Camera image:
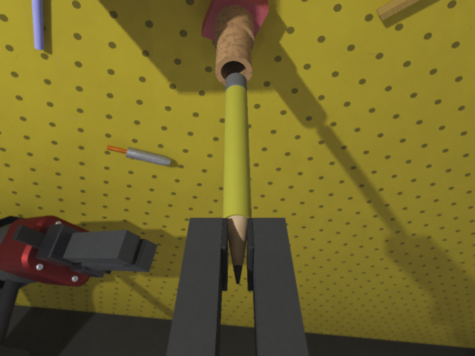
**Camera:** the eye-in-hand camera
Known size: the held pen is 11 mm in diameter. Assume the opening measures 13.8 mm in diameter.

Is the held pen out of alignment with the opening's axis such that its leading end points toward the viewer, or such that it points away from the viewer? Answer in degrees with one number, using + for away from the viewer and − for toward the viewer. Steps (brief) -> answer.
Leading end at (236, 80)
50 mm back along its center line: (236, 150)
If it were straight, that would be at (236, 150)
The difference has a component of 0.3 px away from the viewer
At about 1.56 px/mm, that's 0.3 / 1.56 = 0.2 mm
Its back end leans asin(0.2 / 50) = 0° that way
=> 0
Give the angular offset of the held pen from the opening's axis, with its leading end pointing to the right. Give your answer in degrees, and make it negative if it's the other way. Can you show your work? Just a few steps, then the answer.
Leading end at (236, 80)
50 mm back along its center line: (236, 150)
If it were straight, that would be at (236, 150)
The difference has a component of 0.6 px to the right
At about 2.27 px/mm, that's 0.6 / 2.27 = 0.3 mm
Its back end leans asin(0.3 / 50) = 0° that way
=> 0
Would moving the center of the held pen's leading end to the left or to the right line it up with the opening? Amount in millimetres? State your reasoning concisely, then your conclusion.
Leading end at (236, 80), opening at (233, 72)
Gap along the axis ≈ 7.2 mm
Pushed straight in, it lands at (236, 72)
Its miss has a component of 2.5 px to the right
Scale that way ≈ 1.87 px/mm
Offset = 2.5 / 1.87 = 1.3 mm
=> 1.3 mm left
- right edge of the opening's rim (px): (246, 72)
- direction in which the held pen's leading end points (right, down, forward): [-0.01, -0.78, 0.63]
